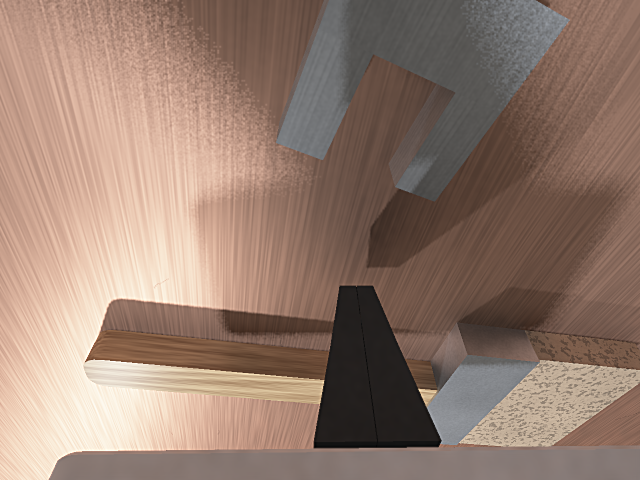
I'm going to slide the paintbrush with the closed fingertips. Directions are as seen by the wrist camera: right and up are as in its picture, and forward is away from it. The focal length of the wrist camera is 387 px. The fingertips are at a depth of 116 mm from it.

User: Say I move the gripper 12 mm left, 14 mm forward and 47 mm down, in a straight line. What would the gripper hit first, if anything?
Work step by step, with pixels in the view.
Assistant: Path of the gripper's tip: [354, 301] to [313, 435]
Height above the table: 9 mm to 29 mm
Nothing is in the way.
Answer: Nothing
